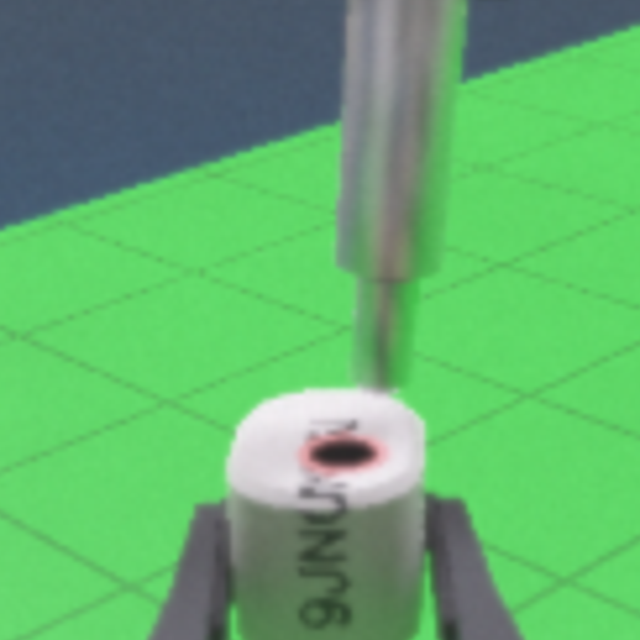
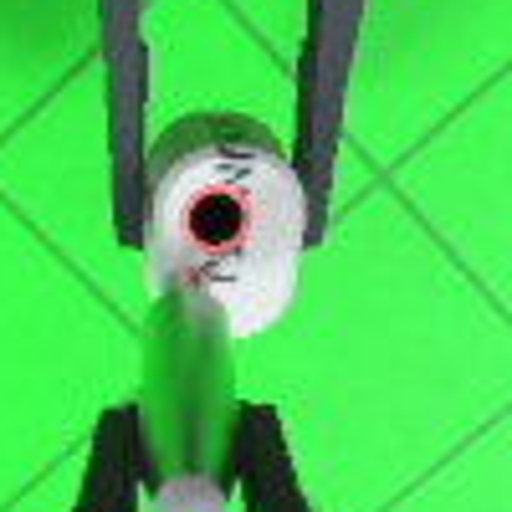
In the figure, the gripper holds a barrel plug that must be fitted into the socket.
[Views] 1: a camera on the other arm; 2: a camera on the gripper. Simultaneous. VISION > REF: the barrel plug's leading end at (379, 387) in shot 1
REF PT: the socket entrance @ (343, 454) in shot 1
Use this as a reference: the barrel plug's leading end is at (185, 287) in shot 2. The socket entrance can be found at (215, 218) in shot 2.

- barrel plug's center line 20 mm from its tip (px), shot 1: (396, 157)
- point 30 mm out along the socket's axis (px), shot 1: (336, 97)
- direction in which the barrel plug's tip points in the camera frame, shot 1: [-0.04, 0.89, 0.45]
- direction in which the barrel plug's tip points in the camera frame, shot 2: [0.03, -0.48, 0.88]
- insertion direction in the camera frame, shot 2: [-0.04, -0.43, 0.90]
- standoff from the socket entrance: 3.0 mm
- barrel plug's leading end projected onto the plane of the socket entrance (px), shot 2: (183, 278)
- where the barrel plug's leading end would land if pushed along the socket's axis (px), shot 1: (379, 419)
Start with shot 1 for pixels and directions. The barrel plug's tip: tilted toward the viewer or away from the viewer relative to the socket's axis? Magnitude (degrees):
2.9 degrees toward
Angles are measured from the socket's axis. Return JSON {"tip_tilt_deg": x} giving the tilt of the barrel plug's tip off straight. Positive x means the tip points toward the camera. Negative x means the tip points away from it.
{"tip_tilt_deg": 2.9}
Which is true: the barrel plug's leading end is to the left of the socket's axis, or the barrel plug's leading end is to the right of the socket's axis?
right
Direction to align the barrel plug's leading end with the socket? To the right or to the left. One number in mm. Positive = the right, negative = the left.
-3.1
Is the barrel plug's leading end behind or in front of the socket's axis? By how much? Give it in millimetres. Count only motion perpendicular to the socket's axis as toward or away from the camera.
6.9 mm behind
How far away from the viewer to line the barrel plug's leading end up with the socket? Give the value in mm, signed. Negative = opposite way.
-6.9
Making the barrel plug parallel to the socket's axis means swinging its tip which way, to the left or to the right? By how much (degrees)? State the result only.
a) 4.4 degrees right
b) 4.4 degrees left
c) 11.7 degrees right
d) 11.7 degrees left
a
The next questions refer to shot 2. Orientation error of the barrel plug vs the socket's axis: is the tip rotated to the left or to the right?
right
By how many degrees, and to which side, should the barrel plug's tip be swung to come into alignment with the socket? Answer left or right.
5.1 degrees, left
